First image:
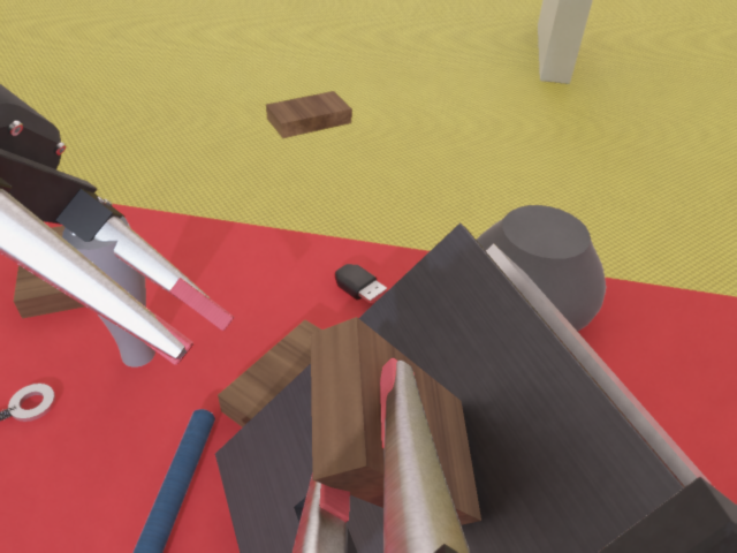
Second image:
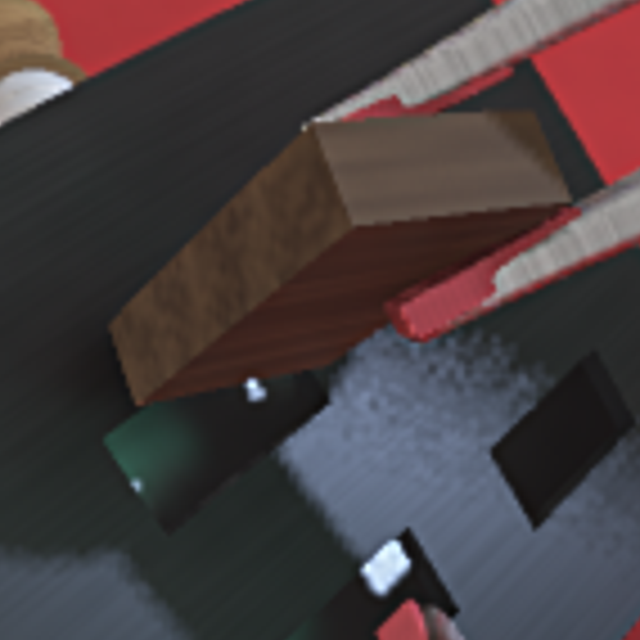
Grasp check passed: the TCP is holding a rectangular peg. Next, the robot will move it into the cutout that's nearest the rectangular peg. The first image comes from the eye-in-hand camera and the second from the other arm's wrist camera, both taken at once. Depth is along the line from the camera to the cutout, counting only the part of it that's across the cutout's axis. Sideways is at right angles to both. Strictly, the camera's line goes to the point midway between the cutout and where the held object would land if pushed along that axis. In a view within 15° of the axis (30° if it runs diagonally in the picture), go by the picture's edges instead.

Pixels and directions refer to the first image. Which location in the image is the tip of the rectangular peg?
(450, 462)
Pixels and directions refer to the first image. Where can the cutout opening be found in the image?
(423, 468)
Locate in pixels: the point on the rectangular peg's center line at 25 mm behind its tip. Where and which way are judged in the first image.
(411, 439)
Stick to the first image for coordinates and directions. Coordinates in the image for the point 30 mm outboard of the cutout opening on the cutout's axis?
(365, 451)
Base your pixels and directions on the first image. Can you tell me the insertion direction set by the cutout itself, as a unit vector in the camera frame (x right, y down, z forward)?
[0.60, 0.38, 0.70]
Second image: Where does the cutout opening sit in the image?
(223, 419)
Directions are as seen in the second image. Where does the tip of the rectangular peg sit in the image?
(222, 345)
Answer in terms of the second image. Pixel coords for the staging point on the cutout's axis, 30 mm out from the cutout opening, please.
(337, 373)
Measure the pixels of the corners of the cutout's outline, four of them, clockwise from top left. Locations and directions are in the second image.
(102, 439), (274, 312), (332, 402), (168, 537)
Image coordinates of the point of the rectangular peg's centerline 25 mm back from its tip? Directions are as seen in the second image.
(300, 281)
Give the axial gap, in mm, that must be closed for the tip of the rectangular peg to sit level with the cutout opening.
3 mm
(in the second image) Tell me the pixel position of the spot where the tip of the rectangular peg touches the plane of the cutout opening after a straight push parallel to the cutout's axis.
(212, 350)
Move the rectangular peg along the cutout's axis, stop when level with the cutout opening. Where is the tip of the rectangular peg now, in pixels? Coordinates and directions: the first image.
(455, 464)
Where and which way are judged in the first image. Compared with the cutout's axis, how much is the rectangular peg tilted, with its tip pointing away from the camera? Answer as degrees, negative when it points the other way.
4
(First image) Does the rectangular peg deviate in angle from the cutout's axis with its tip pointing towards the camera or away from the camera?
Away
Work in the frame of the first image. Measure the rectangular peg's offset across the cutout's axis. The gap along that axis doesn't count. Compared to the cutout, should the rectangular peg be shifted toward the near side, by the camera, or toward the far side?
Toward the far side, 11 mm.
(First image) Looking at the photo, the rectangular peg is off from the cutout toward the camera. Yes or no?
Yes
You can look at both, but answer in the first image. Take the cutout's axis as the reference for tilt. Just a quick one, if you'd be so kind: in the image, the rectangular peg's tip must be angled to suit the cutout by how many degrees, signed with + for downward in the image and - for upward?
-6°
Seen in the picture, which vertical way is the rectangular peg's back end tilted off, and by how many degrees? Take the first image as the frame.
Up, 6°
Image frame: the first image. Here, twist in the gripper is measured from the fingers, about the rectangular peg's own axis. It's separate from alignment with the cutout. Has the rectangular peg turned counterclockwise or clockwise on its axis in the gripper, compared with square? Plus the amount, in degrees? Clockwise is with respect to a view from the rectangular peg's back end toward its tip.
21° clockwise
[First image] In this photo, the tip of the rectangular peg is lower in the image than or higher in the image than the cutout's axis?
Higher
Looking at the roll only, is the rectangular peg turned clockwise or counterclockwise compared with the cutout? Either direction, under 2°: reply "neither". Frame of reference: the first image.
Clockwise
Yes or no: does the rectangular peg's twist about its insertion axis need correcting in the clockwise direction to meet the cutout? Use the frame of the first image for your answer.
No
